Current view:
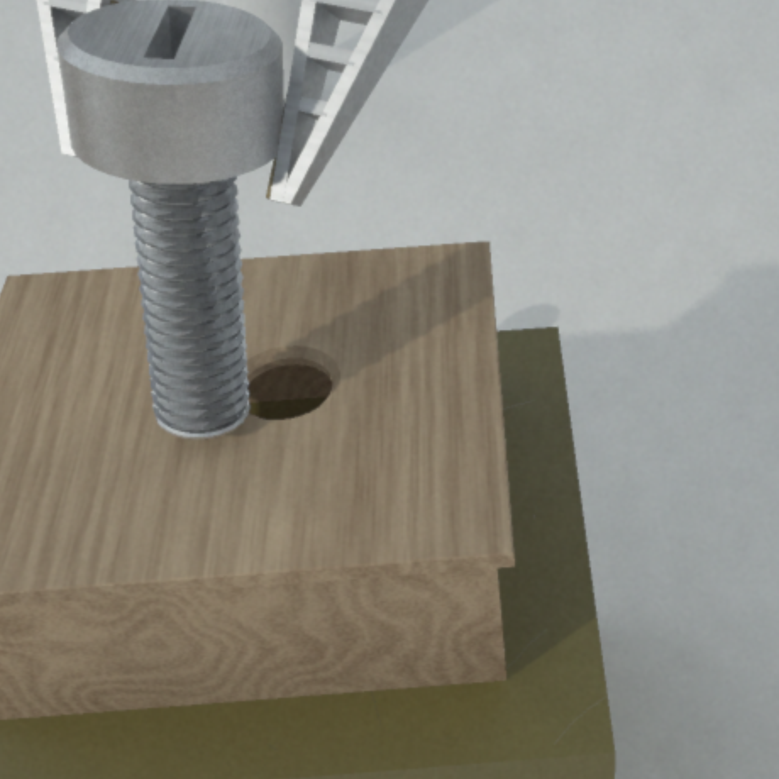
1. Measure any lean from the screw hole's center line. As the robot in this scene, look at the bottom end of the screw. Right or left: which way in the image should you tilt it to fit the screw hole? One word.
right
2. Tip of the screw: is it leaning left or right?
Left.
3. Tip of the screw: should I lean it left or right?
Right.
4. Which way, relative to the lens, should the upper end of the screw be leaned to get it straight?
Toward the lens
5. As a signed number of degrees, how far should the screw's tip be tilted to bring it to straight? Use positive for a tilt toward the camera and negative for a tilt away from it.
-4°
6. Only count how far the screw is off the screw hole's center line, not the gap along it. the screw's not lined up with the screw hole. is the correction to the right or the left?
to the right
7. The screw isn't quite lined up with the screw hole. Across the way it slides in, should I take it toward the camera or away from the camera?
away
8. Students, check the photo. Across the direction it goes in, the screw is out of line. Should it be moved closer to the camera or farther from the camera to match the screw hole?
Farther
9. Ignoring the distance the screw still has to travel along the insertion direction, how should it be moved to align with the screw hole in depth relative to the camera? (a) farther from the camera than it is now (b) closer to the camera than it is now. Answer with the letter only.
a
